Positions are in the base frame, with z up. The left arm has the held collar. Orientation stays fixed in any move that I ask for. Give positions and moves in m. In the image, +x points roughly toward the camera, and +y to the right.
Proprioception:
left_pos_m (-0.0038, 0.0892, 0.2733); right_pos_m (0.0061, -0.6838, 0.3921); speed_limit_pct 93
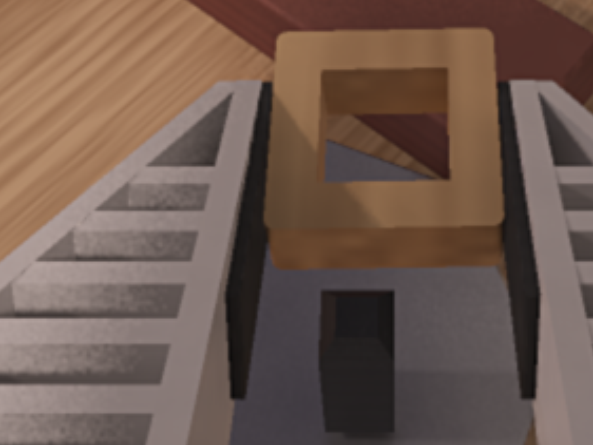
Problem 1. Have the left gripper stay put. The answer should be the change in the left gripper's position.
(0.0000, 0.0000, 0.0000)
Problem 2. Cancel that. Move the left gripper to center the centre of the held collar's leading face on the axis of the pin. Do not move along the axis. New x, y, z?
(-0.0053, 0.0856, 0.2733)
